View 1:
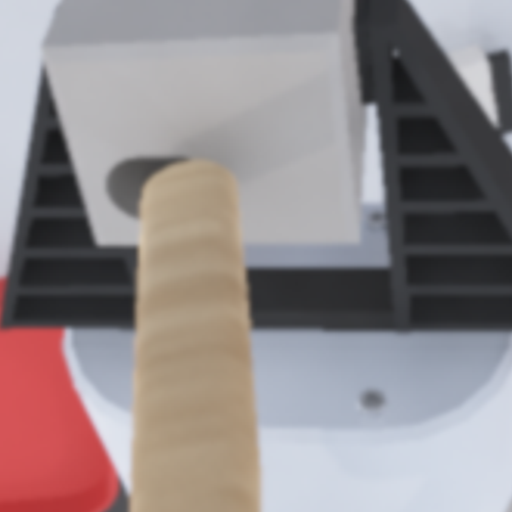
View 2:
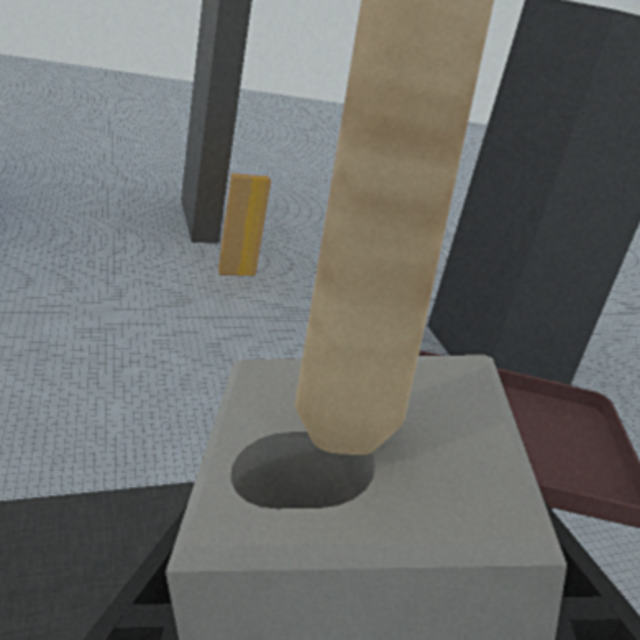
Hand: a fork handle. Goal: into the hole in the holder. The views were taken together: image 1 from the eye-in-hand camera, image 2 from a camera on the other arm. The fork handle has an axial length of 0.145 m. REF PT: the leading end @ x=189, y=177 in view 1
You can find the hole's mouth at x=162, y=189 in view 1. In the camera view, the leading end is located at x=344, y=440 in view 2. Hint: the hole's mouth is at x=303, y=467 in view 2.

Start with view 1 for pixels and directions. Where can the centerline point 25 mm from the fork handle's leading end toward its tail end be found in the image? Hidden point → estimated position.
x=192, y=291

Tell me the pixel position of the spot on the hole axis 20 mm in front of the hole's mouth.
x=134, y=297

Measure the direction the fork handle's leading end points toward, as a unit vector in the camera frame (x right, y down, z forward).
[-0.01, -0.51, 0.86]

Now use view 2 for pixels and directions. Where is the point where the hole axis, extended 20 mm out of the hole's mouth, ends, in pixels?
x=292, y=309

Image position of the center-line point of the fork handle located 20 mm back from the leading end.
x=375, y=277

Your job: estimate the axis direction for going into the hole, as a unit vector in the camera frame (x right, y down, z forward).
[0.02, 0.92, 0.39]

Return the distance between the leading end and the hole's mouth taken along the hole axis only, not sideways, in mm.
1.0

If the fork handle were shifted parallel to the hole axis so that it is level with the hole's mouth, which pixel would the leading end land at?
x=344, y=448

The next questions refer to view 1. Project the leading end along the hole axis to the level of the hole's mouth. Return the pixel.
x=190, y=172

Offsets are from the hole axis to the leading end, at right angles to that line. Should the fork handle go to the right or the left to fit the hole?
It should go to the left.

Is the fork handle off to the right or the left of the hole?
It's off to the right.

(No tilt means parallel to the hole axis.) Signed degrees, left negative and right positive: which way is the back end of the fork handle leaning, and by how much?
+7°

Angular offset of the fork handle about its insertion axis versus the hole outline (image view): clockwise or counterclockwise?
counterclockwise

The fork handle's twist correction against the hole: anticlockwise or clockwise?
The twist correction is clockwise.

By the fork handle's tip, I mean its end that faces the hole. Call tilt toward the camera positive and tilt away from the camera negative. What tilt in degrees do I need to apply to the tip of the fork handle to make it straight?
+12°

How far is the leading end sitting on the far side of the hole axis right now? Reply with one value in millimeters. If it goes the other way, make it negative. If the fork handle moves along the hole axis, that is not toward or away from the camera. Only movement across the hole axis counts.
-4.3

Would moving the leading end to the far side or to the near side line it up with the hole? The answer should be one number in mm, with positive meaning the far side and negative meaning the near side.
+4.3
